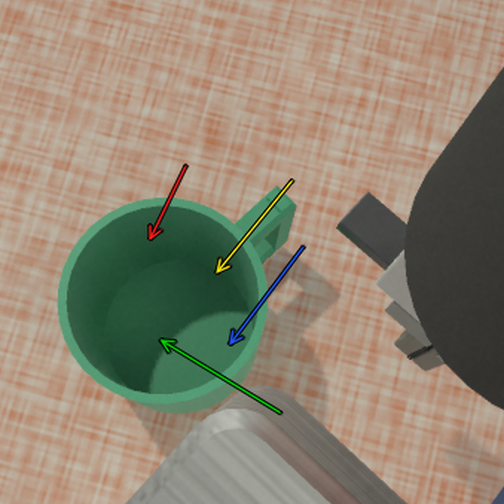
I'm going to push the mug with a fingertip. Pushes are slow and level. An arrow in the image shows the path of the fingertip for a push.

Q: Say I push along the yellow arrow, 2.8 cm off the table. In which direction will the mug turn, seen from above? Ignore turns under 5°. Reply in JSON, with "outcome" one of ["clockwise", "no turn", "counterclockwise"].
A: {"outcome": "no turn"}

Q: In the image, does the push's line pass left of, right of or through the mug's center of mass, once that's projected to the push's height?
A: Through it

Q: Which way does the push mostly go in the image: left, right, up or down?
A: down

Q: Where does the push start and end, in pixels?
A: From [292, 180] to [217, 271]
